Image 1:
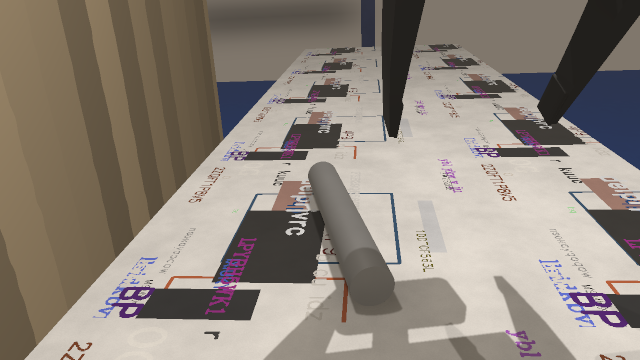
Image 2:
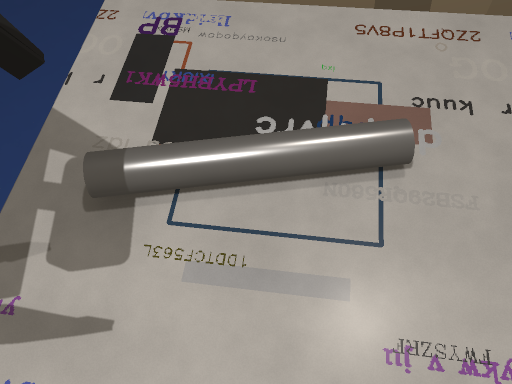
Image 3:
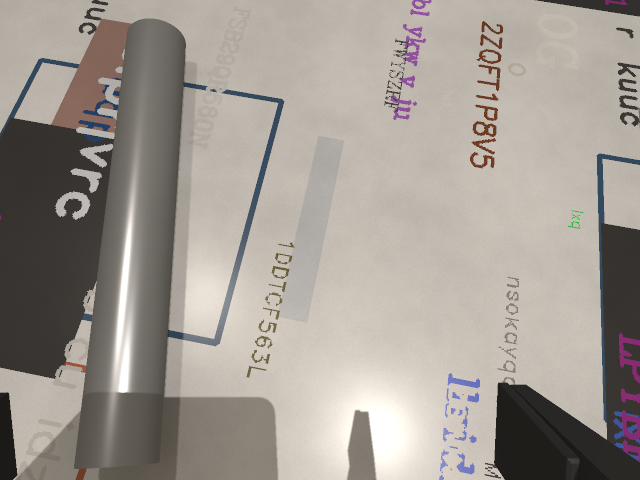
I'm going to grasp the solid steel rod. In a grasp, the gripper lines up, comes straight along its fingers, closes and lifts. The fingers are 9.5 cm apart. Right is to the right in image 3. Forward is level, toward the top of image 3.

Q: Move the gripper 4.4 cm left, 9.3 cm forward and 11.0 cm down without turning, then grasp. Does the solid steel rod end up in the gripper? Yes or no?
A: Yes
